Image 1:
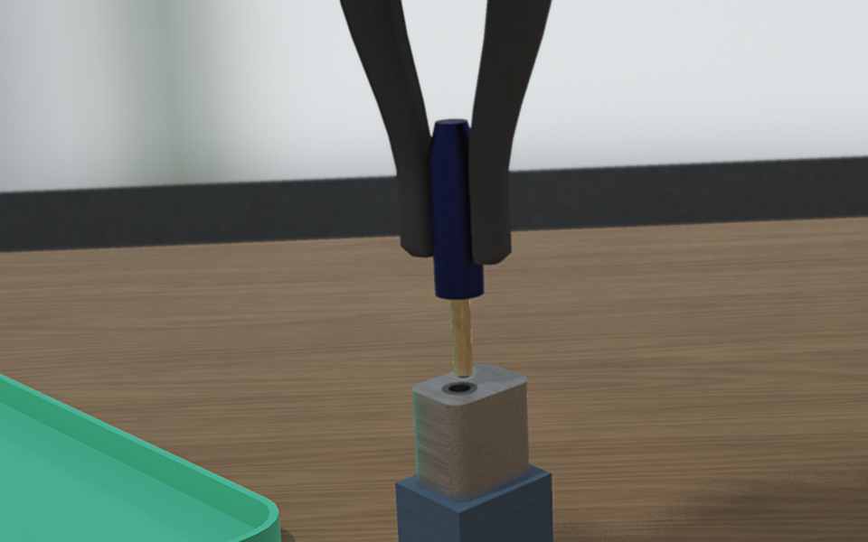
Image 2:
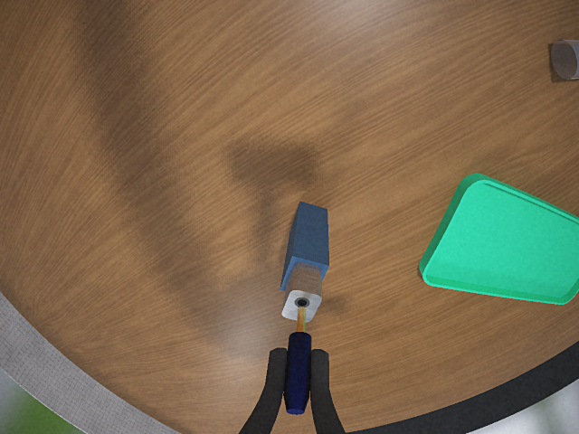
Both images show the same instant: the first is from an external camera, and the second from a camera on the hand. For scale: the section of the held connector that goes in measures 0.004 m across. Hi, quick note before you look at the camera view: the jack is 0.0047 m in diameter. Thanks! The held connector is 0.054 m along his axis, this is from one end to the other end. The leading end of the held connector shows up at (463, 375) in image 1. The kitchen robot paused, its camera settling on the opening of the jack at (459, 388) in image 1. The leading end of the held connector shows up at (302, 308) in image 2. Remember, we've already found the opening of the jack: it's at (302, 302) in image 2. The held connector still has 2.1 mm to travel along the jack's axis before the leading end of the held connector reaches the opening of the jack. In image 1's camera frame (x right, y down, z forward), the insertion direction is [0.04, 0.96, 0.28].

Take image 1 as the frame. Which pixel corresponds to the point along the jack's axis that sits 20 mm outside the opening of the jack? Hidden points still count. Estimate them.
(455, 296)
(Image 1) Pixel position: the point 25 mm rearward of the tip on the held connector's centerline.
(458, 260)
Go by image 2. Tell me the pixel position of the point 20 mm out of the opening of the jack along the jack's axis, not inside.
(299, 335)
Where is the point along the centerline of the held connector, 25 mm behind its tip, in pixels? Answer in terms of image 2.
(299, 351)
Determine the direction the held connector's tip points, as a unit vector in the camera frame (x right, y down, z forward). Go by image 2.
[0.07, -0.51, 0.85]
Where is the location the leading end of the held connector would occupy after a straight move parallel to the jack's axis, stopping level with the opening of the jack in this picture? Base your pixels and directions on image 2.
(302, 305)
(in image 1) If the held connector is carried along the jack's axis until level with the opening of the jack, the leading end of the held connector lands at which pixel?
(464, 385)
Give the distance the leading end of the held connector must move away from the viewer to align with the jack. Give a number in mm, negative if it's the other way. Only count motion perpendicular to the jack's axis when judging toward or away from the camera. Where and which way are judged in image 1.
-1.7
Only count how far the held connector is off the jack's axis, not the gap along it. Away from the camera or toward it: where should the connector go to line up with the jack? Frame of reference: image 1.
Toward it
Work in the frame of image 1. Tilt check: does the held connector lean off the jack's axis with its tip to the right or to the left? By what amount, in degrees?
0°
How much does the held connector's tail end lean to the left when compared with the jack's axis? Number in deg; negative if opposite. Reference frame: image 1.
0
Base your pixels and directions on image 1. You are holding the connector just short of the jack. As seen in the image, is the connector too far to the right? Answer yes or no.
Yes
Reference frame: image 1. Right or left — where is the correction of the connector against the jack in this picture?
Left
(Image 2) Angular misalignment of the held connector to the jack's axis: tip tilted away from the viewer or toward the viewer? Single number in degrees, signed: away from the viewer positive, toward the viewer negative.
-1
